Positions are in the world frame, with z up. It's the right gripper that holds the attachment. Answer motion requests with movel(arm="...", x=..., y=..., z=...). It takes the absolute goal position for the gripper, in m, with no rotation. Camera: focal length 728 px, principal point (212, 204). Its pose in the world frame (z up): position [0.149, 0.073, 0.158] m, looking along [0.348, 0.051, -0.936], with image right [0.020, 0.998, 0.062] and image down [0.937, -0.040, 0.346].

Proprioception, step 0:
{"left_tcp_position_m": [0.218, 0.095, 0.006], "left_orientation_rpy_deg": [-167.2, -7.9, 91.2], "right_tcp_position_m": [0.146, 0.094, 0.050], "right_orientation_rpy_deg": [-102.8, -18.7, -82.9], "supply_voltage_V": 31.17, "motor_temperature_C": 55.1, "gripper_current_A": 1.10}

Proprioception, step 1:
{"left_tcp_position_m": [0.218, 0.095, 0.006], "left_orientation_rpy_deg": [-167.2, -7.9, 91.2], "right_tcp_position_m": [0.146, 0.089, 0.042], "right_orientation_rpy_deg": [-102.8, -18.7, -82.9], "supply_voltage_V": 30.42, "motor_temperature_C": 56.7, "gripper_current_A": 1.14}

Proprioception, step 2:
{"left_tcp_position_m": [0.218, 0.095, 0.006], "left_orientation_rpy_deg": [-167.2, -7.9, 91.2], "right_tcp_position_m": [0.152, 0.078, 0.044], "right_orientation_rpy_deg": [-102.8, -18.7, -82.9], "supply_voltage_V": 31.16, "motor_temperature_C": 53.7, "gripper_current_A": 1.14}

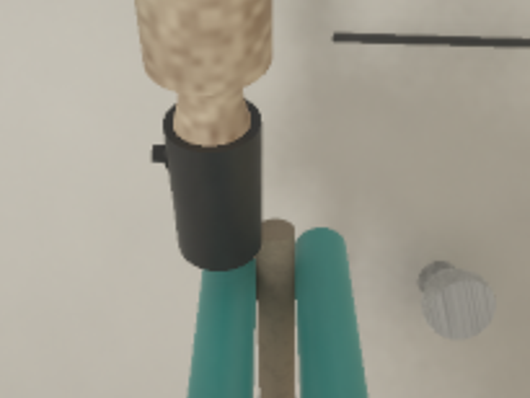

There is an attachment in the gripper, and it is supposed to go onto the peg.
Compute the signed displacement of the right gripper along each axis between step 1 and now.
[0.006, -0.011, 0.002]

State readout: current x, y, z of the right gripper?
[0.152, 0.078, 0.044]

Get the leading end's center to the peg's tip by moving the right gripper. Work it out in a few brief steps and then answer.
Now at [0.152, 0.078, 0.044]
Move by [0.000, 0.012, -0.005]
x: 0.152 + 0.000 = 0.152
y: 0.078 + 0.012 = 0.090
z: 0.044 - 0.005 = 0.039
Answer: movel(arm="right", x=0.152, y=0.090, z=0.039)
